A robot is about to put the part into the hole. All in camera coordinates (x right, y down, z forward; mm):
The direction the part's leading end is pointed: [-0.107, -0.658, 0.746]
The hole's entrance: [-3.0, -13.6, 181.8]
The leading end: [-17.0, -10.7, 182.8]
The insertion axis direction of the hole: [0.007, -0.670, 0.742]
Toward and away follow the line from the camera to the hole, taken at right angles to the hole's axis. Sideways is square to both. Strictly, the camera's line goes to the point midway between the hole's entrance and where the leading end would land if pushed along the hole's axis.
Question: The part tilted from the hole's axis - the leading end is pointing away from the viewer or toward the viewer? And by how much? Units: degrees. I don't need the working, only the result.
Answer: Away, 1.3 degrees

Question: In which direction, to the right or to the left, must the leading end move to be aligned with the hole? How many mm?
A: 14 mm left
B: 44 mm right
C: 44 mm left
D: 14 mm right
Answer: D

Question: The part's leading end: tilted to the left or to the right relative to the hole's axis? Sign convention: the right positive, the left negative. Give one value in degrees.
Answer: -6.5

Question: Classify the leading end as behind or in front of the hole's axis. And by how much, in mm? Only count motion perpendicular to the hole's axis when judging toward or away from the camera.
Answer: Behind, 4 mm
